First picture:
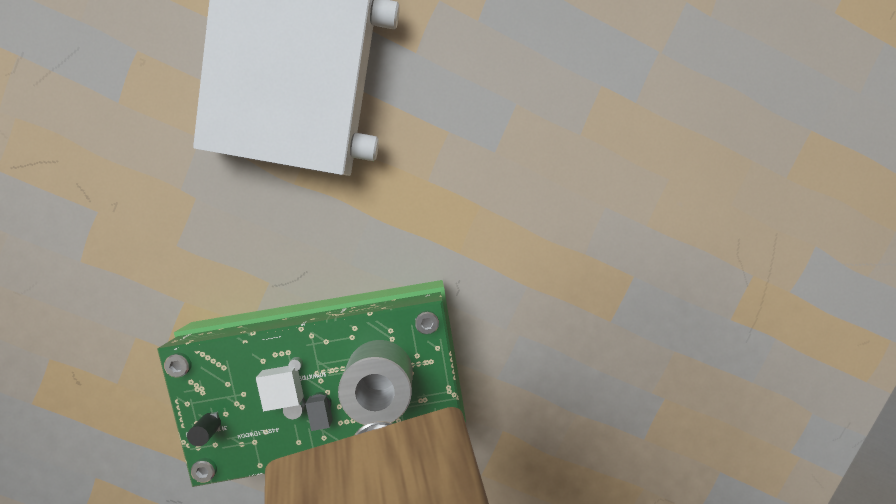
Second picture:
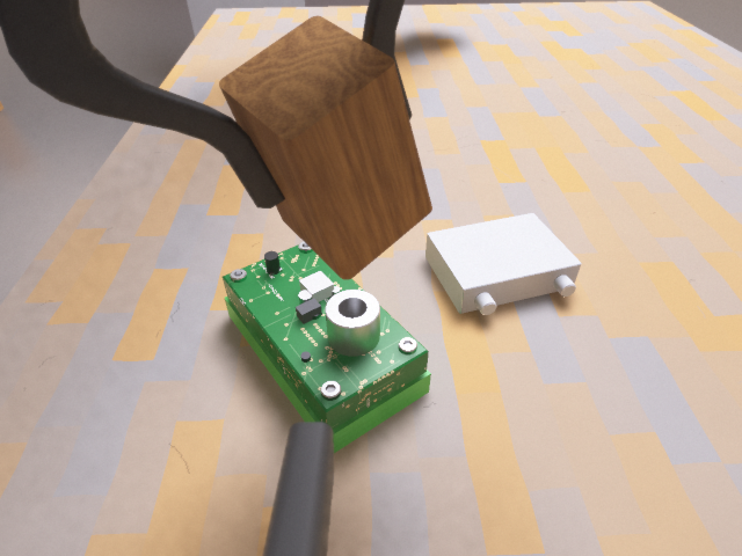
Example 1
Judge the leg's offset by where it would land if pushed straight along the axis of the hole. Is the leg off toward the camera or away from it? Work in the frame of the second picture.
toward
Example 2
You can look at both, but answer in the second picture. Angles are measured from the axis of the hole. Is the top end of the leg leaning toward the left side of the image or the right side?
Left side
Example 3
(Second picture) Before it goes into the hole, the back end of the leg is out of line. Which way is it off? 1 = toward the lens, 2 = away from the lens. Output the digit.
1
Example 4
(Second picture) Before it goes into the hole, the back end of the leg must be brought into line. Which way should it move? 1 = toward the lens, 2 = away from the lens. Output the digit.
2
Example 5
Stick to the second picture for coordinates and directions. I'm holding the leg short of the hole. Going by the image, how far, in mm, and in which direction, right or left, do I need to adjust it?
4.8 mm, left
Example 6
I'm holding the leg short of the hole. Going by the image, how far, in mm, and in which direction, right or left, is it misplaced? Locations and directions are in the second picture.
4.8 mm, right
